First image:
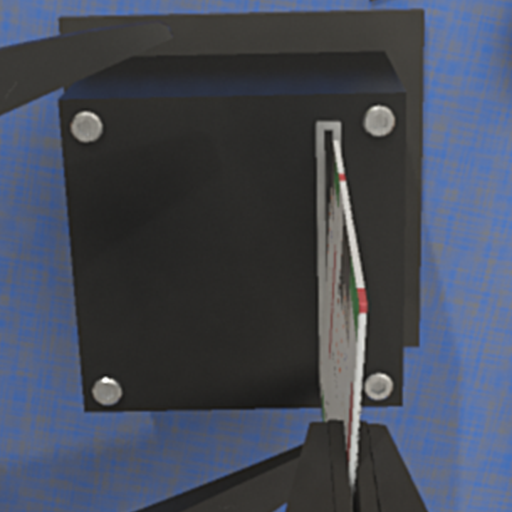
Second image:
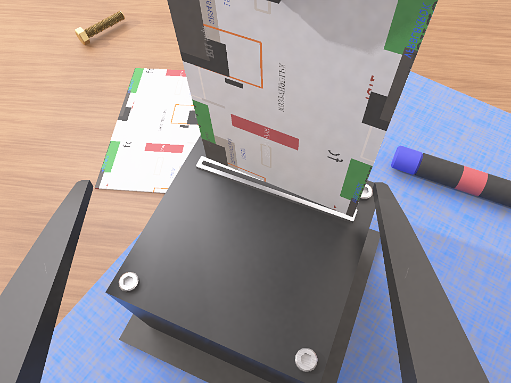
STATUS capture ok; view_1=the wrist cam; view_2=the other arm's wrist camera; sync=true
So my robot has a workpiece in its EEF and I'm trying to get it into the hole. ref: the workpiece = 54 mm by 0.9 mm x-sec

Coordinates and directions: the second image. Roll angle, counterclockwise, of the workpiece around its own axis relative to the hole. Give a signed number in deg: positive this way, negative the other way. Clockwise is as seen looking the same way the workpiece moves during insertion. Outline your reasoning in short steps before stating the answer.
Across its tip, its midline runs from (210, 158) to (348, 214)
Matched to the hole, that would run from (208, 161) to (350, 210)
So it's rolled about 3° clockwise
=> -3
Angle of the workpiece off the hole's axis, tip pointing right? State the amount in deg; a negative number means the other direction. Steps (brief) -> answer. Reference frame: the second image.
Tip at (276, 185)
50 mm back along its center line: (278, 75)
If it were straight, that would be at (278, 75)
The difference has a component of 0.0 px left
At about 4.36 px/mm, that's 0.0 / 4.36 = 0.0 mm
Its tail end leans asin(0.0 / 50) = 0° that way
=> 0
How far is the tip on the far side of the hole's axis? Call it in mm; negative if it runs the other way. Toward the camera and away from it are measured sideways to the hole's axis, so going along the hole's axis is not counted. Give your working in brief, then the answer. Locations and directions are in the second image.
The second image: tip at (276, 185), hole at (273, 186)
The first image: tip at (328, 269), hole at (329, 260)
Let g be the gap along the axis, d the offset away from the second image's camera, and s the offset to the right in the second image
s ≈ 1.1 mm
In the second image it looks 0.5 mm out along the axis: 0.5 g + 0.86 d - 0.01 s = 0.5
In the first image it looks -0.4 mm across the axis (right is positive): 0.96 d + 0.28 s = -0.4
Solving: g = 2.3 mm, d = -0.7 mm
=> -0.7
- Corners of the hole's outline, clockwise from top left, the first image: (324, 132), (333, 132), (335, 379), (327, 379)
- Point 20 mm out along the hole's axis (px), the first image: (333, 295)
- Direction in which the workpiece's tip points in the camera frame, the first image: [0.00, -0.30, 0.95]
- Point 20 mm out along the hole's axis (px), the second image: (273, 153)
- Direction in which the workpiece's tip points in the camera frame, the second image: [0.04, 0.49, 0.87]
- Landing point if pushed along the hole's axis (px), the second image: (276, 188)
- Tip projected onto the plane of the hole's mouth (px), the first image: (328, 266)
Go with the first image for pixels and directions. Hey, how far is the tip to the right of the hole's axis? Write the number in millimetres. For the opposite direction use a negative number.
-0.4
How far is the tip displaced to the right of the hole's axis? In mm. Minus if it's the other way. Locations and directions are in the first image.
-0.4
